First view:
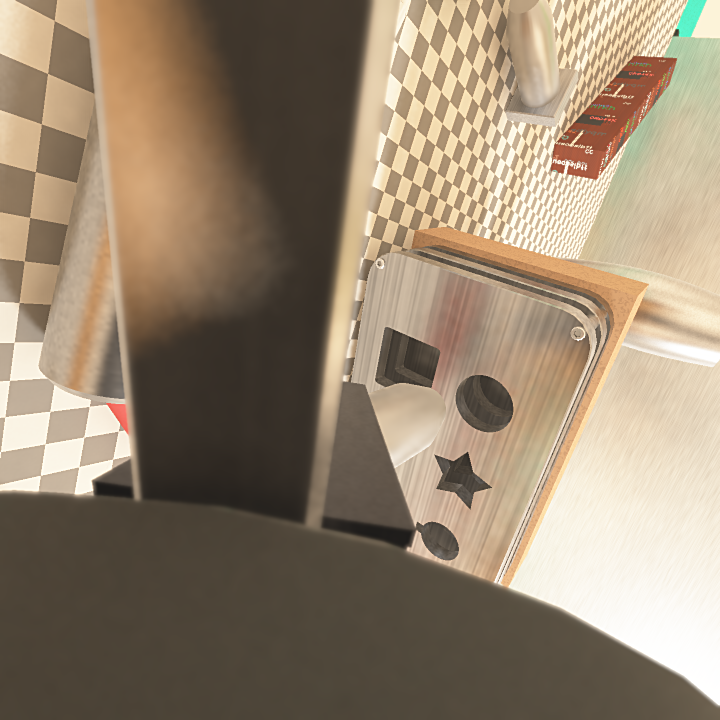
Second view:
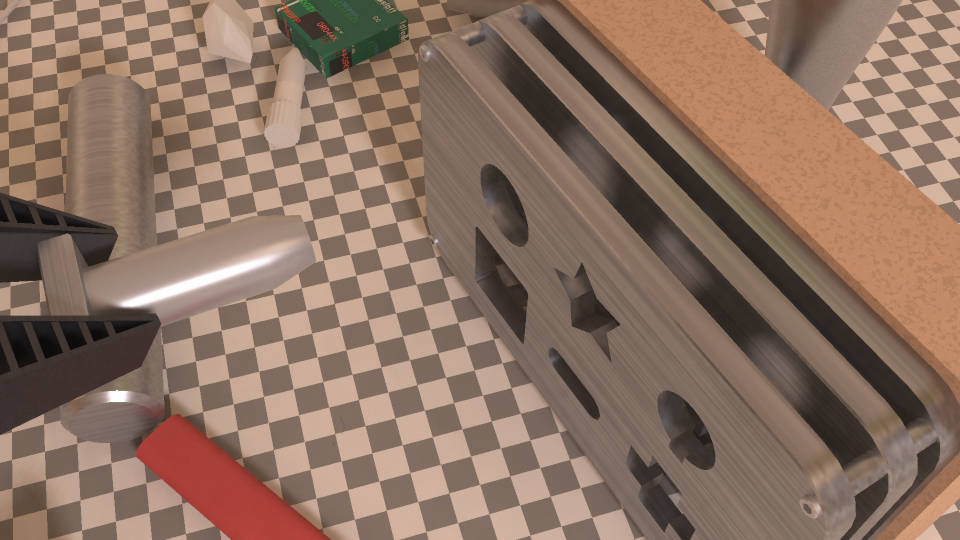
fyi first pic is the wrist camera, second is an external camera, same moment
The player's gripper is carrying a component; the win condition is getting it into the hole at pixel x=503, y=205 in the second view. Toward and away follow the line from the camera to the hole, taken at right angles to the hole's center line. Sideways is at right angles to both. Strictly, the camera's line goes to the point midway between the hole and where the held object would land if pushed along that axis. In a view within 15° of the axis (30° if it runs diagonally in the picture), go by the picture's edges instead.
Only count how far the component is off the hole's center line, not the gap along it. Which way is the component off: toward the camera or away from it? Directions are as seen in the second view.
Away from the camera, 10.9 mm.
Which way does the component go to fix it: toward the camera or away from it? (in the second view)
Toward the camera, 10.9 mm.
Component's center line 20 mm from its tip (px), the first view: [385, 427]
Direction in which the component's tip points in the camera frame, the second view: [0.92, -0.32, 0.23]
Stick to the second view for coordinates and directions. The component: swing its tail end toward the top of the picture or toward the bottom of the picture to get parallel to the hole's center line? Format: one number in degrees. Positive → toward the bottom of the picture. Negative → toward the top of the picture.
6.4
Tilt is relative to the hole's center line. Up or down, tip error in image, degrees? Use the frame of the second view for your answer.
Down 6.4°
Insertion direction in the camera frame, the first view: [0.60, -0.27, 0.75]
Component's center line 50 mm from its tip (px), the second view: [91, 307]
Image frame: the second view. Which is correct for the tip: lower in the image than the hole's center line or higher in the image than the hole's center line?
Higher
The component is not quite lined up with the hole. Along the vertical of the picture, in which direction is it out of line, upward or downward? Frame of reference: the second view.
Upward
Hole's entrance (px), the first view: [483, 404]
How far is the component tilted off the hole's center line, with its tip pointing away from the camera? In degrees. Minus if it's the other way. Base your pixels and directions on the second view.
-5.2
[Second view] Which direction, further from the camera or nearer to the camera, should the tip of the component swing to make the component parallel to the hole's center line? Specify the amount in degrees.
Further, 5.2 deg
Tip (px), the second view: [307, 238]
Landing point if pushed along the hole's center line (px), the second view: [468, 166]
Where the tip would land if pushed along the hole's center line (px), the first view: [492, 362]
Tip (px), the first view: [426, 408]
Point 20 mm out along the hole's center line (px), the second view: [431, 239]
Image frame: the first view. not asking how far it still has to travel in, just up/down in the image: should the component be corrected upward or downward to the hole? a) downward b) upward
a
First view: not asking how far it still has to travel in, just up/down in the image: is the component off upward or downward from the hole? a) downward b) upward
b
